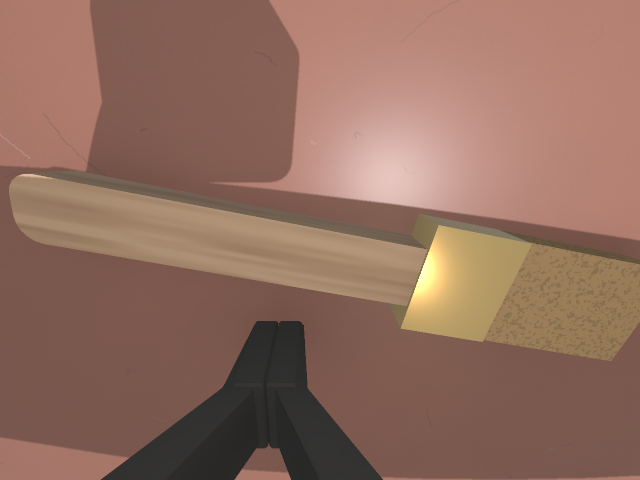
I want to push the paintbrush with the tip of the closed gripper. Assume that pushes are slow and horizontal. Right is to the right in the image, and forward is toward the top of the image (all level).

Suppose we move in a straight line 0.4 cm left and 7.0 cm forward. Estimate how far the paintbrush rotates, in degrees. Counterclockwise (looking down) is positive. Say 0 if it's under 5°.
-32
